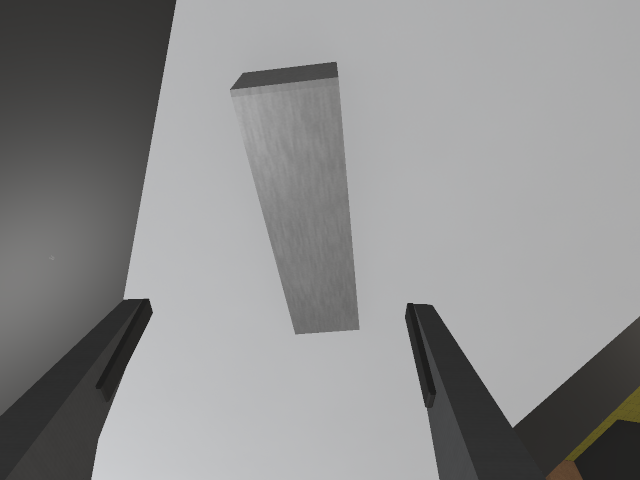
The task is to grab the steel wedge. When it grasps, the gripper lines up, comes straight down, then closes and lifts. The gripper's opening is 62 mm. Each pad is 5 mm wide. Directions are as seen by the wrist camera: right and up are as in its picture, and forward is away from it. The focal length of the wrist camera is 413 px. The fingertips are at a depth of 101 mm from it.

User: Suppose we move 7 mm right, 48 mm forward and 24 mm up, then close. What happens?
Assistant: It's held firmly, and lifts cleanly.

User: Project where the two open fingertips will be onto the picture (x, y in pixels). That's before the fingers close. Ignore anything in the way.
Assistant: (225, 216) and (397, 219)

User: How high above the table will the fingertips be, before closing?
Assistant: 10 mm
